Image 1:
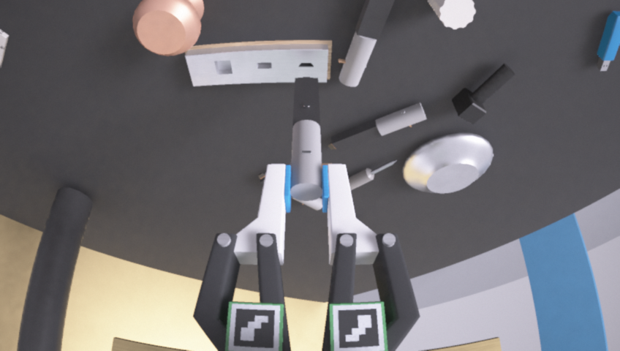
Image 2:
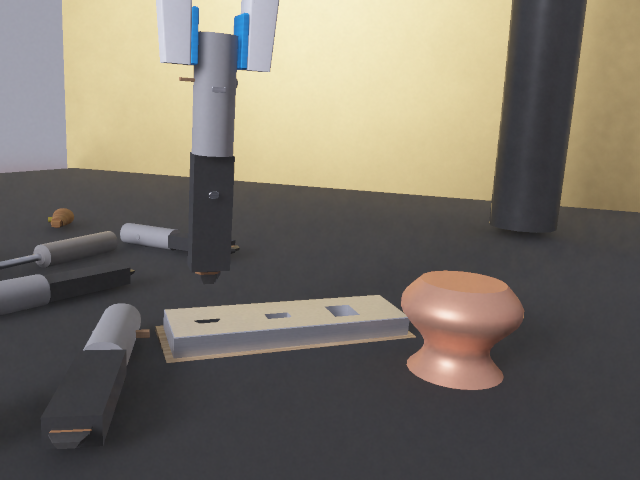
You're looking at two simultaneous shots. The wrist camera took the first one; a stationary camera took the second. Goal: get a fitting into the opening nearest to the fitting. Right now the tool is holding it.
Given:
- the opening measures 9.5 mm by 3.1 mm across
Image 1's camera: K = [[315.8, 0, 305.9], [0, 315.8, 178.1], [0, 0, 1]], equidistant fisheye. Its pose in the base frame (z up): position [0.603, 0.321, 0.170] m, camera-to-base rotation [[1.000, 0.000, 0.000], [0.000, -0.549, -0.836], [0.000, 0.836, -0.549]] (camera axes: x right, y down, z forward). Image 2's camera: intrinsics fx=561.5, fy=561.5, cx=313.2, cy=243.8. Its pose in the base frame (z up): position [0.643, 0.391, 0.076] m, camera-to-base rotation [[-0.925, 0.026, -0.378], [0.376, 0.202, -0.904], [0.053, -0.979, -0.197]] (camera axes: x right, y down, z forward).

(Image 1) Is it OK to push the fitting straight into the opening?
Yes. It's lined up and straight, so push it straight in.
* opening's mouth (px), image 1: [306, 65]
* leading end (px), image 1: [306, 77]
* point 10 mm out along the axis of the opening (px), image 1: [306, 73]
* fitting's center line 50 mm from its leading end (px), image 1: [306, 137]
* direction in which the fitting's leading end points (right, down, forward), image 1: [0.00, -0.79, 0.61]
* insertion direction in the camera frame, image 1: [0.00, -0.79, 0.61]
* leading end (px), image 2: [208, 283]
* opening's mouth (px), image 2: [207, 321]
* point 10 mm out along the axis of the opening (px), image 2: [208, 294]
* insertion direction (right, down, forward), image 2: [-0.08, 0.96, 0.26]
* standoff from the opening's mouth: 14.1 mm
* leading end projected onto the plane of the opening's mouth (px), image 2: [206, 321]
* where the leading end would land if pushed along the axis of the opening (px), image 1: [306, 65]
